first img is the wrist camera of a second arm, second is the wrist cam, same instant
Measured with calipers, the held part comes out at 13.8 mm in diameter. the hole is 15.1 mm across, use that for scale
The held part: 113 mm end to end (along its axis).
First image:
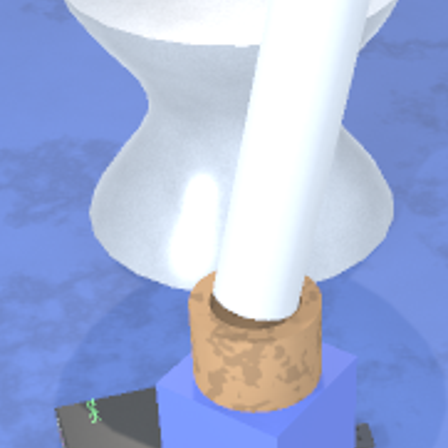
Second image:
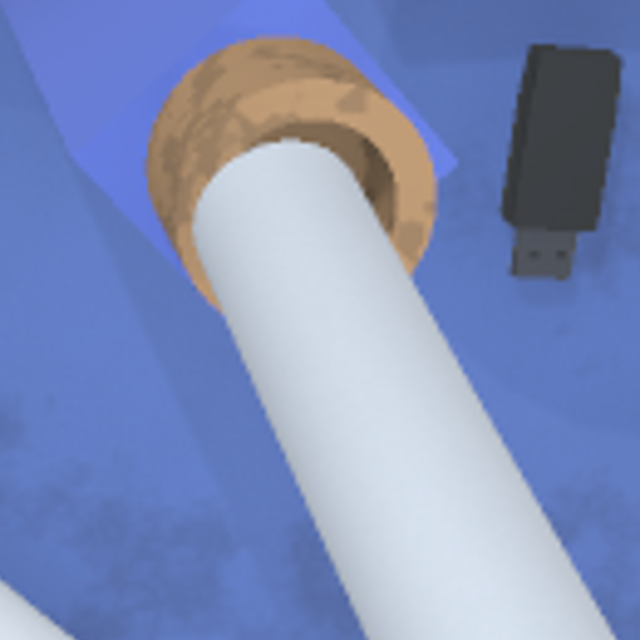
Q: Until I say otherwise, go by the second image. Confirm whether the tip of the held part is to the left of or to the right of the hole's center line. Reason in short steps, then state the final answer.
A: Tip at (277, 217), hole at (307, 210)
Gap along the axis ≈ 3.4 mm
Pushed straight in, it lands at (268, 204)
Its miss has a component of 38.8 px left
Scale that way ≈ 12.18 px/mm
Offset = 38.8 / 12.18 = 3.2 mm
Answer: Left
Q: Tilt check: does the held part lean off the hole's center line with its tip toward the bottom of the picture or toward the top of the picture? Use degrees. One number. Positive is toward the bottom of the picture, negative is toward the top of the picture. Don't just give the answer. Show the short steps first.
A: Tip at (277, 217)
30 mm back along its center line: (387, 440)
If it were straight, that would be at (374, 353)
The difference has a component of 92.8 px toward the bottom of the picture
At about 13.38 px/mm, that's 92.8 / 13.38 = 6.9 mm
Its tail end leans asin(6.9 / 30) = 13° that way, so its tip points toward the top of the picture
Answer: -13
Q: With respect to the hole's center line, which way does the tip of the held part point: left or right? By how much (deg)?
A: Left, 1 degree
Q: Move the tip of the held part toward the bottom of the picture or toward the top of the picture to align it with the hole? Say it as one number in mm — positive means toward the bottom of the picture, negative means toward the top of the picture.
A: 1.1
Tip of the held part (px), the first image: (255, 296)
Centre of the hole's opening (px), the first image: (255, 300)
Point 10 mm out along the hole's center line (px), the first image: (253, 250)
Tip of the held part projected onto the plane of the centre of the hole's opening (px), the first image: (256, 313)
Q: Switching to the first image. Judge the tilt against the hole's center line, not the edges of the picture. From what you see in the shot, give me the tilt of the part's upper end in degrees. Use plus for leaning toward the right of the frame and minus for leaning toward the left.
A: 12°
